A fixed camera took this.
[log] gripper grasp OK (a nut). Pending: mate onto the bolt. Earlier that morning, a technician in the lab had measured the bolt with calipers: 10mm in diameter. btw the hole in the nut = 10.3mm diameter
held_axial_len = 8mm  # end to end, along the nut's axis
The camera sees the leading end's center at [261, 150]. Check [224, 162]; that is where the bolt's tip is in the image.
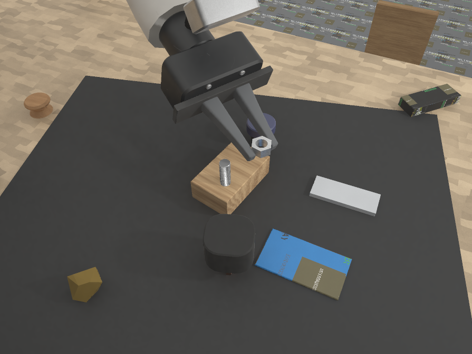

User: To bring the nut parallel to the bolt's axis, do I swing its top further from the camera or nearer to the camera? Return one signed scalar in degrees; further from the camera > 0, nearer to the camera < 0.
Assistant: -0.2
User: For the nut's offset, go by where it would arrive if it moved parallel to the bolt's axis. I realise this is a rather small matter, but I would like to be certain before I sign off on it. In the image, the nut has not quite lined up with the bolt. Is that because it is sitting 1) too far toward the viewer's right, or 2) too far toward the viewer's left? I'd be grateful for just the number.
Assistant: 1
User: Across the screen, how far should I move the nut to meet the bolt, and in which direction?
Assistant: 31 mm to the left
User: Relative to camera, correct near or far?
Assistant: Near
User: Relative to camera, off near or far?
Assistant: Far
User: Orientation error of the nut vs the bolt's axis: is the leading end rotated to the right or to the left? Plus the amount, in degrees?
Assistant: 0.0°
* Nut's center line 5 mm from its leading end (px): [261, 146]
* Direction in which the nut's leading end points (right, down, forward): [0.03, 0.66, 0.75]
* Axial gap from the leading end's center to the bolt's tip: 8 mm
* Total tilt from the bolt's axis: 0.2°
